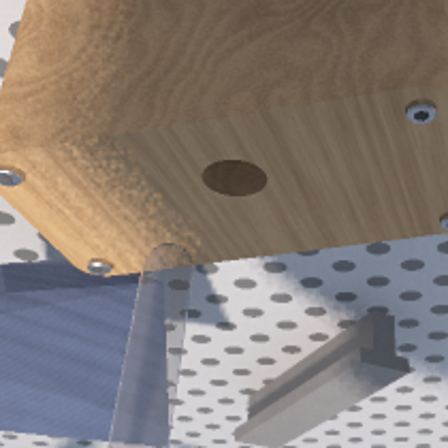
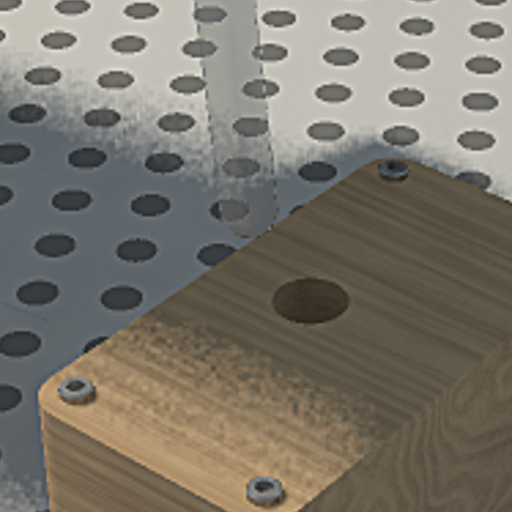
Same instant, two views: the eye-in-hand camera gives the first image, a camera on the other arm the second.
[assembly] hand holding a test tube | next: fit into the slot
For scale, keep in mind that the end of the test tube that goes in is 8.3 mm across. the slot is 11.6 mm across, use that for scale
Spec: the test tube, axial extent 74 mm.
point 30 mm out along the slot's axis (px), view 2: (309, 128)
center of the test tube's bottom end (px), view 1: (171, 248)
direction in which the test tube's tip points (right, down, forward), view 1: [0.00, -0.72, 0.69]
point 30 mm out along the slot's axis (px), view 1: (221, 336)
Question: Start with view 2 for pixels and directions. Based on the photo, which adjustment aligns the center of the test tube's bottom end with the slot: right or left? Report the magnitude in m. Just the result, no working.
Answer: right, 0.008 m
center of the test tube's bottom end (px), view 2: (251, 234)
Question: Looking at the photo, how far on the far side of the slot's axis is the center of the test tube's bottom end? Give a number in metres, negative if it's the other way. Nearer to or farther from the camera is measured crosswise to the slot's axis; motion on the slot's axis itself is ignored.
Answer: -0.004
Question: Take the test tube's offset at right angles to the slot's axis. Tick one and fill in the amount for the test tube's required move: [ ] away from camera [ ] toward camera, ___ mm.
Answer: Away from camera, 4 mm
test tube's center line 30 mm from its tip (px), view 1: (143, 417)
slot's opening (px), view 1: (234, 178)
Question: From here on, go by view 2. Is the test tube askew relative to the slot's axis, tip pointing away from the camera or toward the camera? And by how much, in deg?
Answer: toward, 6 degrees
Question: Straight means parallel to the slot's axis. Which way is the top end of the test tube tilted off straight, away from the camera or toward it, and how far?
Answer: Away from the camera, 6 degrees
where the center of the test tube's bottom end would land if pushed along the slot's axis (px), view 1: (181, 174)
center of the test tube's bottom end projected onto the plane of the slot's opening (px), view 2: (254, 318)
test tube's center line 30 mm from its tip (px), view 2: (229, 40)
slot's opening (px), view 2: (310, 300)
